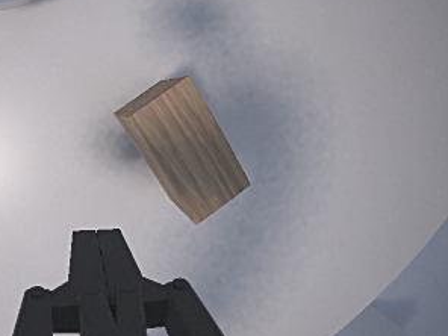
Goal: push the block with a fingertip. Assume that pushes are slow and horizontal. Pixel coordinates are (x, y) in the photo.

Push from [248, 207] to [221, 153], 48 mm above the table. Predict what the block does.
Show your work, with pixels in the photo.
In the photo, it goes mostly up.
The center of mass is at [178, 145]. Projected to the push's height, it's at [188, 150].
The push's line passes right of the center of mass.
Pushing up, right of the center of mass, turns it counterclockwise.
Answer: It slides, and turns counterclockwise by about 15° (seen from above).
